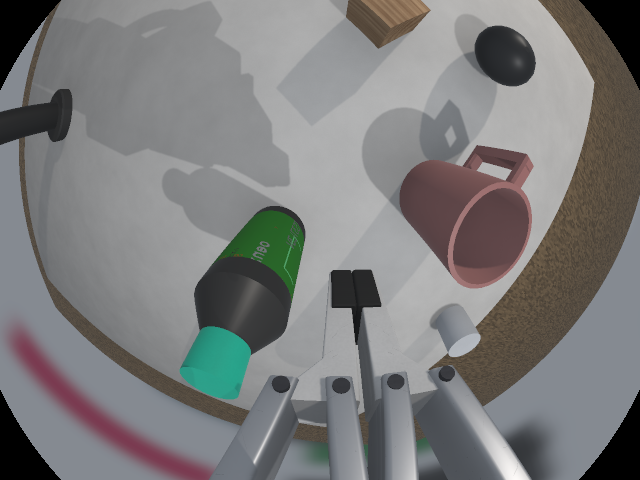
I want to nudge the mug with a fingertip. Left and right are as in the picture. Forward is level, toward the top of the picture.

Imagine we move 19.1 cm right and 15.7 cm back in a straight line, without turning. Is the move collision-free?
Yes
